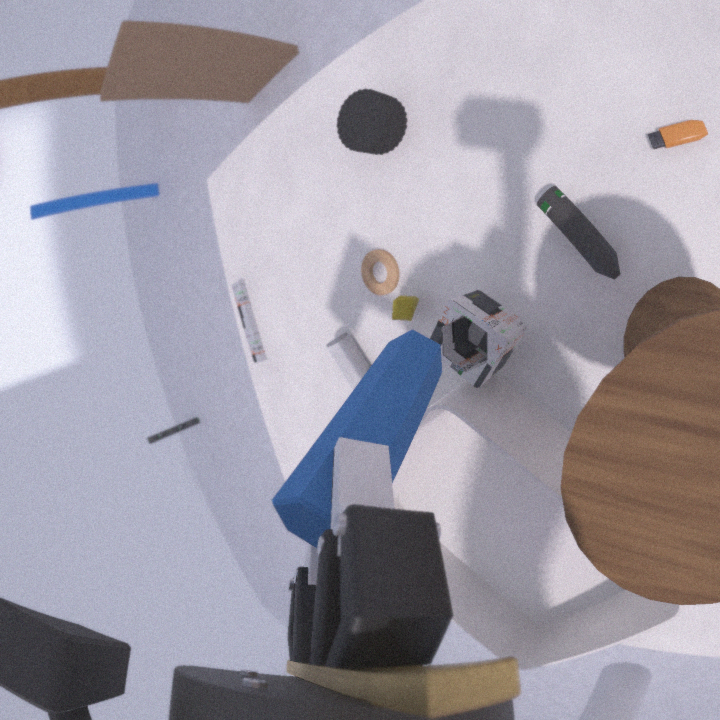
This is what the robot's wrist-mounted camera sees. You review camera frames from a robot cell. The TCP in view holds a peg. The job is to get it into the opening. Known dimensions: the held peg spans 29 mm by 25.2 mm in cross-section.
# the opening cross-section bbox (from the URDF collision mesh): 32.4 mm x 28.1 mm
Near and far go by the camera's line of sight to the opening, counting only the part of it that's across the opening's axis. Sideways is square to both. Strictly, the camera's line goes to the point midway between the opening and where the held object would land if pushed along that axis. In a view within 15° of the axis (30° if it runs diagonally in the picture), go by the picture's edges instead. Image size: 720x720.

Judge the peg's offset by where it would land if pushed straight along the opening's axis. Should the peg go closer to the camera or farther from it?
Closer

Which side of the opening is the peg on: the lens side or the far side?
the far side

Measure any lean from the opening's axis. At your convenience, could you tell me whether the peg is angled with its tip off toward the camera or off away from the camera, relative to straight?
Away

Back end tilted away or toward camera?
toward

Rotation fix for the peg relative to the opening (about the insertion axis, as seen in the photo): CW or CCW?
CCW

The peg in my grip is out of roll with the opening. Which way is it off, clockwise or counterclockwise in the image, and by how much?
Clockwise, by 4°.

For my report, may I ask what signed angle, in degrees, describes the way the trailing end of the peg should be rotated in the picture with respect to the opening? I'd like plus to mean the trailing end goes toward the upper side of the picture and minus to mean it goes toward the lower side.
+19°

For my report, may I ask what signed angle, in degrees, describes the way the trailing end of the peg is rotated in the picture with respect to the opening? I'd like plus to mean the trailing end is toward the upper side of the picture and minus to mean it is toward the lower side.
-19°

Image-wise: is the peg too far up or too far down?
Too far up
